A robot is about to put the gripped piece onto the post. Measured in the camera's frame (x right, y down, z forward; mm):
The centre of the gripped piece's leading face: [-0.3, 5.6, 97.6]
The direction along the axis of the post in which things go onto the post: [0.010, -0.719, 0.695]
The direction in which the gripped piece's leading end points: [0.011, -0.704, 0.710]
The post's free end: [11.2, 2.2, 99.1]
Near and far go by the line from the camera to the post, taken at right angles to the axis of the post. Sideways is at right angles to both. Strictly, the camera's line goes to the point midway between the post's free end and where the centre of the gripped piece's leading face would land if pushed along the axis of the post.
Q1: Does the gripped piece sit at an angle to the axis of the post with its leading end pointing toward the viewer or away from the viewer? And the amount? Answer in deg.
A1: away, 1°

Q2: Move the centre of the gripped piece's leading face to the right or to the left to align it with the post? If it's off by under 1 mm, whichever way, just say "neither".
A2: right

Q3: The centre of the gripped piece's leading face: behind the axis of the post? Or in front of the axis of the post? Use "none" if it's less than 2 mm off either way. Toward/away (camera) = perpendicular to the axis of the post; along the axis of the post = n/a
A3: none
